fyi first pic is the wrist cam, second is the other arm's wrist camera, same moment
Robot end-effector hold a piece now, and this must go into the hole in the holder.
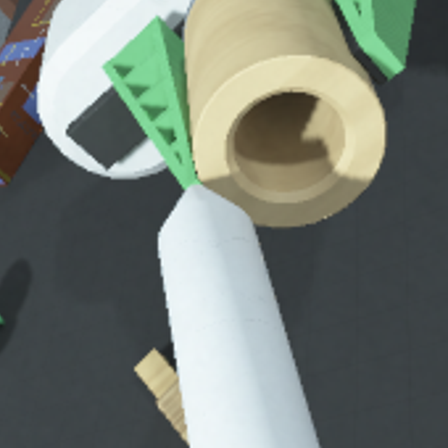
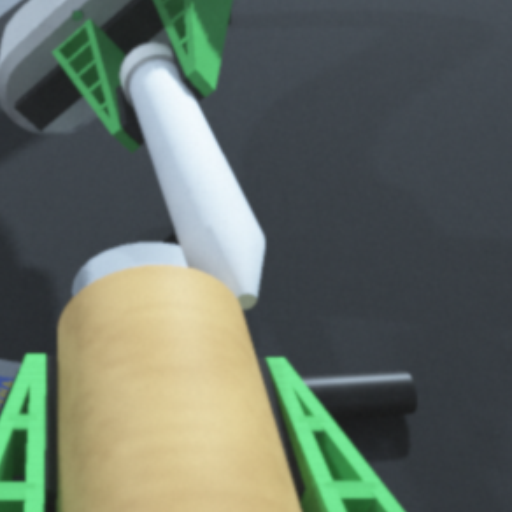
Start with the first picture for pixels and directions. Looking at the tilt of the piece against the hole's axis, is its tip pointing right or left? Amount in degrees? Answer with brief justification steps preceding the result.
Tip at (196, 194)
50 mm back along its center line: (234, 364)
If it were straight, that would be at (210, 363)
The difference has a component of 23.6 px right
At about 6.39 px/mm, that's 23.6 / 6.39 = 3.7 mm
Its rear end leans asin(3.7 / 50) = 4° that way, so its tip points left
Final answer: left, 4°
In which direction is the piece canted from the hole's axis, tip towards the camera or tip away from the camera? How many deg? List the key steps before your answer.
Tip at (196, 194)
50 mm back along its center line: (234, 364)
If it were straight, that would be at (210, 363)
The difference has a component of 4.8 px away from the camera
At about 4.8 px/mm, that's 4.8 / 4.8 = 1.0 mm
Its rear end leans asin(1.0 / 50) = 1° that way, so its tip points towards the camera
Final answer: towards, 1°
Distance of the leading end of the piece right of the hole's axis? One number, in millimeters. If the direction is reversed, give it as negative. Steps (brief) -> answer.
Tip at (196, 194), hole at (290, 147)
Gap along the axis ≈ 2.7 mm
Pushed straight in, it lands at (195, 187)
Its miss has a component of 99.3 px left
Scale that way ≈ 5.14 px/mm
Offset = 99.3 / 5.14 = 19.3 mm
Final answer: -19.3
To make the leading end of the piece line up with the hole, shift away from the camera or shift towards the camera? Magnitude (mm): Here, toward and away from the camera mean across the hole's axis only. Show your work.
The first picture: tip at (196, 194), hole at (290, 147)
The second picture: tip at (245, 301), hole at (150, 330)
Let g be the gap along the axis, d the offset away from the first picture's camera, and s the offset to the right in the first picture
s ≈ -19.3 mm
In the first picture it looks 4.1 mm out along the axis: 0.5 g + 0.86 d + 0.09 s = 4.1
In the second picture it looks 3.3 mm out along the axis: 0.76 g - 0.61 d - 0.23 s = 3.3
Solving: g = 2.7 mm, d = 5.2 mm
Final answer: towards, 5.2 mm
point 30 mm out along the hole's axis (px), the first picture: (311, 234)
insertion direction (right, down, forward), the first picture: [-0.03, -0.62, 0.78]
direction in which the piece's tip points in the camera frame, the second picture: [0.10, 0.58, -0.81]
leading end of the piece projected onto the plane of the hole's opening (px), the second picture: (248, 311)
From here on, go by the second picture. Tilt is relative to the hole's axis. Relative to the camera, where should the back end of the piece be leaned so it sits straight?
Toward the camera
